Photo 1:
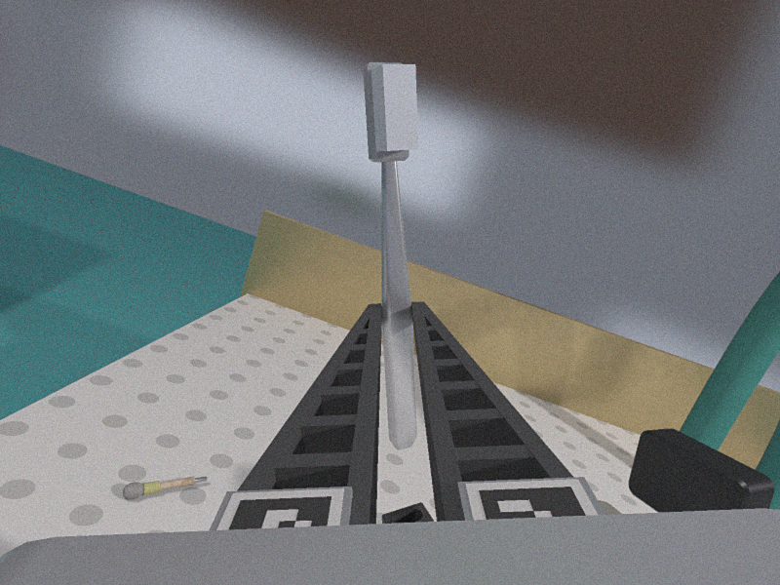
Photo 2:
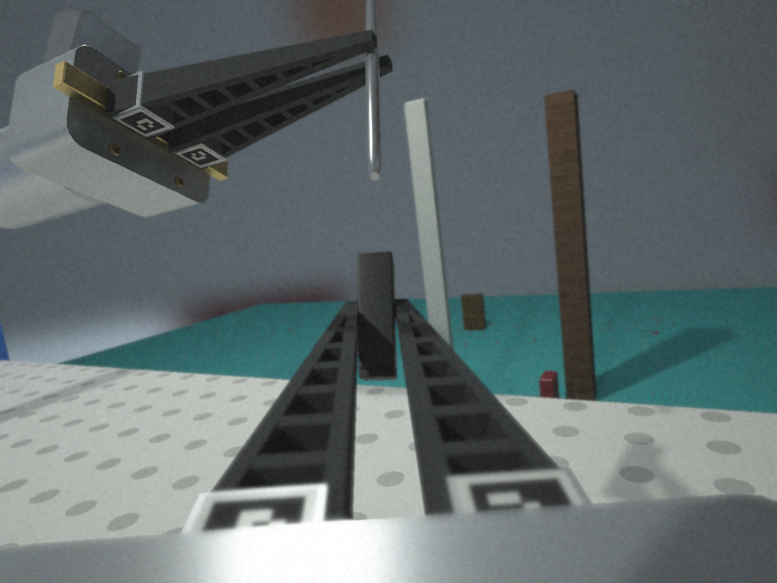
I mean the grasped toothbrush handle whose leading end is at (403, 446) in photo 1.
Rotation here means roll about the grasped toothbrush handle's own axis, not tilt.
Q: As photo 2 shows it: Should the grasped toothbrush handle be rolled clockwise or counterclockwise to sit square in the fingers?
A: Counterclockwise

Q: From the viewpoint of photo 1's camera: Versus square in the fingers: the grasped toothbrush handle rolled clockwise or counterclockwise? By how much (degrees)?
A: Counterclockwise, 20.7 deg

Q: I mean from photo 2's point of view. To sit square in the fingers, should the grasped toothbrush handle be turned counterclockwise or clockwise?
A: Counterclockwise
